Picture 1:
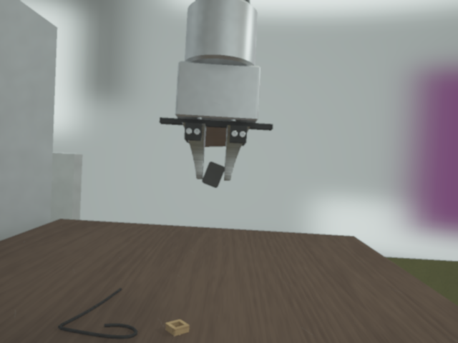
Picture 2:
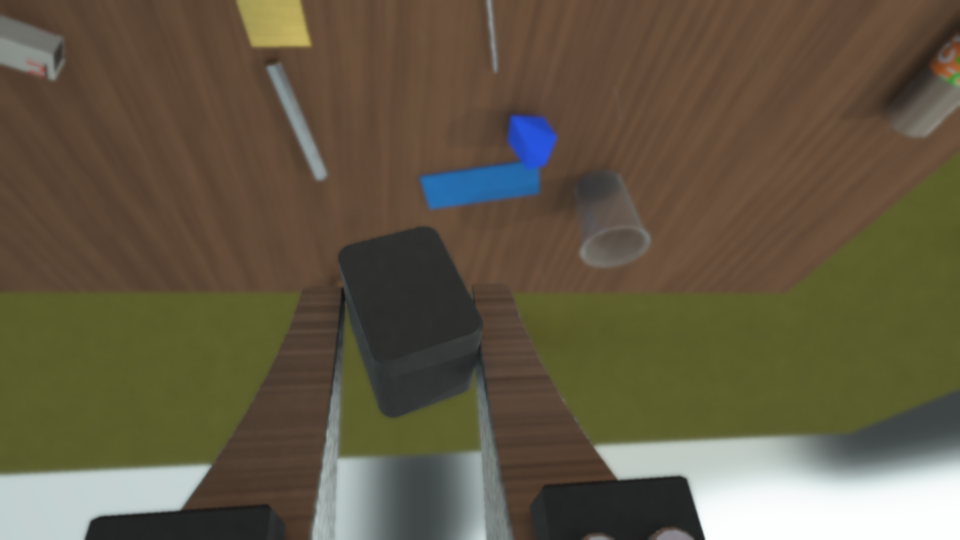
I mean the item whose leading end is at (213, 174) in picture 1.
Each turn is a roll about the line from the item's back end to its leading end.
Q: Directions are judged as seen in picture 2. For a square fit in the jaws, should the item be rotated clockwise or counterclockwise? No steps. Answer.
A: Clockwise

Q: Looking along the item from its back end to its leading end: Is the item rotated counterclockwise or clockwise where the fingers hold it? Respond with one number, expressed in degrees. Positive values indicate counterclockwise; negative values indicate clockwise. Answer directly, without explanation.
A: +19
